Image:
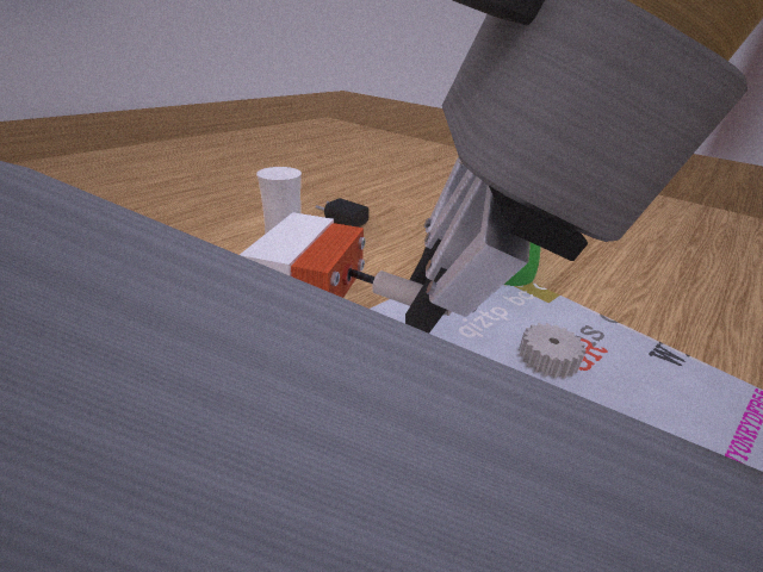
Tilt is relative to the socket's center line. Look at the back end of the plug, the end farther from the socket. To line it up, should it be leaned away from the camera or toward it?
Away
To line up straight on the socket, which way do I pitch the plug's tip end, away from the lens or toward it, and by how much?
Toward the lens, 11°
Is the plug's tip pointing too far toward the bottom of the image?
No
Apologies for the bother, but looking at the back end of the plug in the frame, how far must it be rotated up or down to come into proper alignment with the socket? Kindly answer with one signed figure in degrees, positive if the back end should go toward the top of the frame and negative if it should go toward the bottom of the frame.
+8°
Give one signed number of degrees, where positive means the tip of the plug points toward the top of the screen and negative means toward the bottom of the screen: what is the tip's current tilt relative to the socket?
8
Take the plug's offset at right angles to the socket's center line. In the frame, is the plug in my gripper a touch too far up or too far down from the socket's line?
up
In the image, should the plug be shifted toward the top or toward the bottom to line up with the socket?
Toward the bottom
